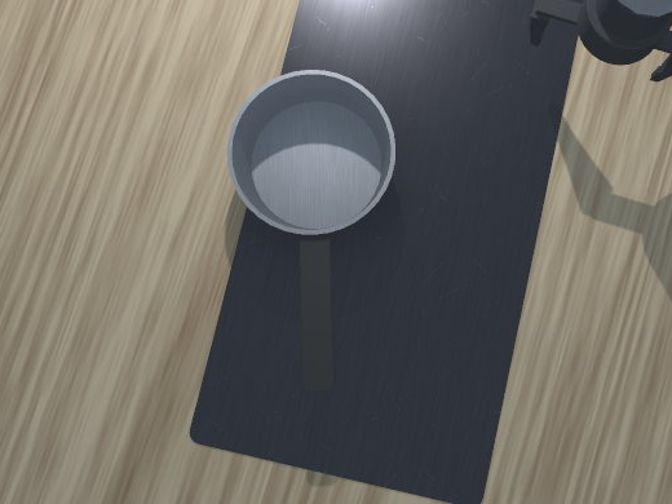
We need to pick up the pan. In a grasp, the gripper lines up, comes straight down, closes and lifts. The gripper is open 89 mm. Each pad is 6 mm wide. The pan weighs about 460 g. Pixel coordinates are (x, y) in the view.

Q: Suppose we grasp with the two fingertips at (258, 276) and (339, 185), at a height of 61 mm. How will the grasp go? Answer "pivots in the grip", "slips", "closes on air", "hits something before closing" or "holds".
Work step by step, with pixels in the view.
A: Way in: clear.
Between the pads: nothing. They close 6 mm short of it.
Answer: closes on air
